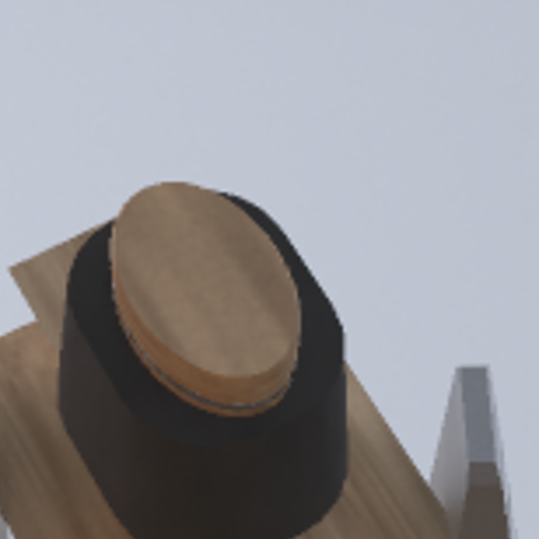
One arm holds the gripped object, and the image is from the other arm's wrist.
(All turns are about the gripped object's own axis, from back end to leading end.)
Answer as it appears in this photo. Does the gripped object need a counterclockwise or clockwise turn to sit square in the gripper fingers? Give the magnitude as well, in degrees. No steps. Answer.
clockwise, 28 degrees
